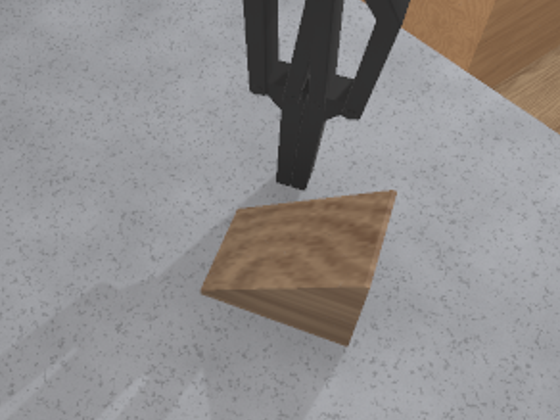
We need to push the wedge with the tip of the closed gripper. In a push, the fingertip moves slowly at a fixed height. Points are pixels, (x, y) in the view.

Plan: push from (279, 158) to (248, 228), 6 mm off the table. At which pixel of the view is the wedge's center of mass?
(314, 262)

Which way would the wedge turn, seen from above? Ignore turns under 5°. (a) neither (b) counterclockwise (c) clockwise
b
